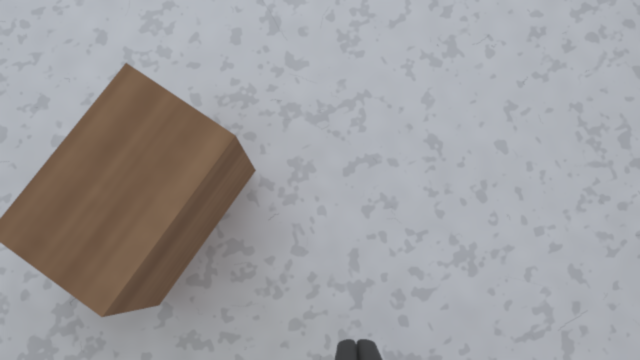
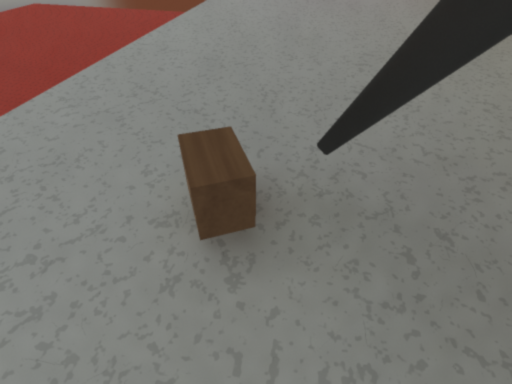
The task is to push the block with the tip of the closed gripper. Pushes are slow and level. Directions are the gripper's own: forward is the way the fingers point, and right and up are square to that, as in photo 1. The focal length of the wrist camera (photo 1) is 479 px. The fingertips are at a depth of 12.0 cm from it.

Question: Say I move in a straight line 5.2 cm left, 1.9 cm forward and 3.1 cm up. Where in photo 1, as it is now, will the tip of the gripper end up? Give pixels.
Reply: (155, 208)

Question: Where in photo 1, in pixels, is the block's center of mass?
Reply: (144, 196)

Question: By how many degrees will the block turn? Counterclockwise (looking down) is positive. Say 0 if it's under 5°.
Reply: 0
